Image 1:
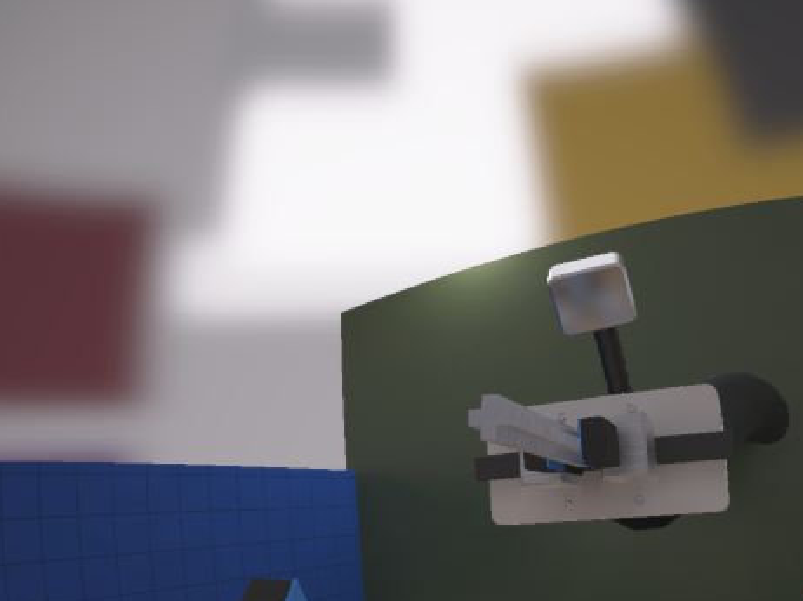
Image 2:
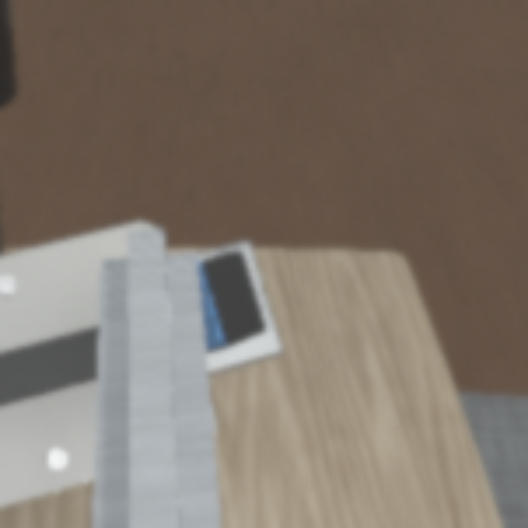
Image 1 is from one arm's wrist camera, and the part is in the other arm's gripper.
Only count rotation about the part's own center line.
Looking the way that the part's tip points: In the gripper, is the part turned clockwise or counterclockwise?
Counterclockwise

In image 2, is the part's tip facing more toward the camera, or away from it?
Away

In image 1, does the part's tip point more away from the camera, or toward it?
Toward
